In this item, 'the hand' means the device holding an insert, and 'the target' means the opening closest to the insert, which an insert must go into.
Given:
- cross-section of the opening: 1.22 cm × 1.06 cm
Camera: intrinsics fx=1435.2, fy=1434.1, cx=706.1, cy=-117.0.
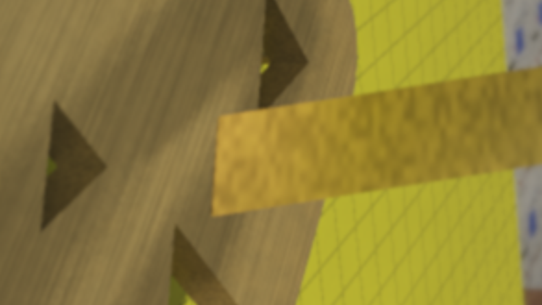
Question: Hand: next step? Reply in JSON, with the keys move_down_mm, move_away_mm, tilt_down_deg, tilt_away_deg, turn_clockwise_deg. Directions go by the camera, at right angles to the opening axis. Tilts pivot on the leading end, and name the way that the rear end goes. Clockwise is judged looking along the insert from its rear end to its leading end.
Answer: {"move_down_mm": -1.0, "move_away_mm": -0.5, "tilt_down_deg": 9, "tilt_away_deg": -5, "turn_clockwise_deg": -21}
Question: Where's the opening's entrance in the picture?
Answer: [68, 165]
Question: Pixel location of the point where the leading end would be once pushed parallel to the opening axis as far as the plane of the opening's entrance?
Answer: [70, 176]
